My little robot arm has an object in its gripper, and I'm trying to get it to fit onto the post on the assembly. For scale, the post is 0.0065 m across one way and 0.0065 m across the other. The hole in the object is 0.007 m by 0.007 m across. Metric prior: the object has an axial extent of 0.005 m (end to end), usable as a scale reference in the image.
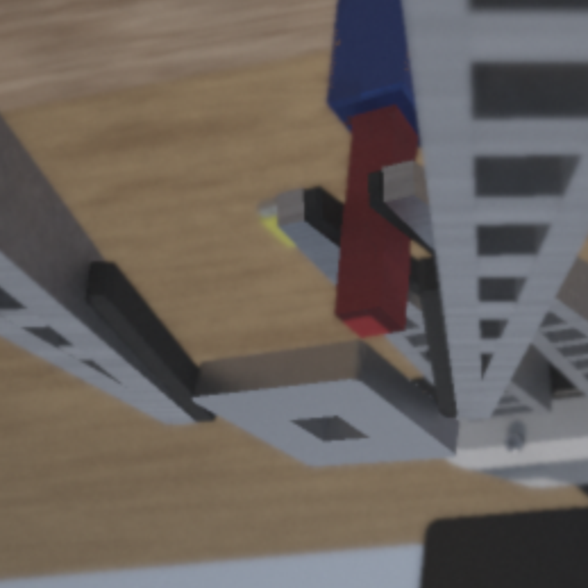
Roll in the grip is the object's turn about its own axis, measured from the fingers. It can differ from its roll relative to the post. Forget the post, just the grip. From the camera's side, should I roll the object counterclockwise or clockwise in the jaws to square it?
clockwise
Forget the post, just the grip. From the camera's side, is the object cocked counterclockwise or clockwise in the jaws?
counterclockwise
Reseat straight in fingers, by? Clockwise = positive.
+25°
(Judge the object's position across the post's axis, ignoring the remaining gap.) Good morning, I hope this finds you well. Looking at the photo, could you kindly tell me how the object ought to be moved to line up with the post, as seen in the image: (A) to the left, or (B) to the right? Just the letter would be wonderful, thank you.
B
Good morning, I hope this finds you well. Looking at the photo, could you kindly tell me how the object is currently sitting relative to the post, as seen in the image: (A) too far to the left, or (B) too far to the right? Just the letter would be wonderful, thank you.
A
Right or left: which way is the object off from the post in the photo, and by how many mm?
Left, 3 mm
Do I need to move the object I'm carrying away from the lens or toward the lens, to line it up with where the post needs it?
I need to move it toward the lens.
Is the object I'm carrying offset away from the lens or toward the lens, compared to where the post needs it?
It's offset away from the lens.
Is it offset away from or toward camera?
Away
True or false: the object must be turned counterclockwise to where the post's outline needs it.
False
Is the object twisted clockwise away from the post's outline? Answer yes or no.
No
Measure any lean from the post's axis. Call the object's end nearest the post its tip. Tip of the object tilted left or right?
Right
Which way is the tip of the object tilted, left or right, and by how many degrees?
Right, 4 degrees
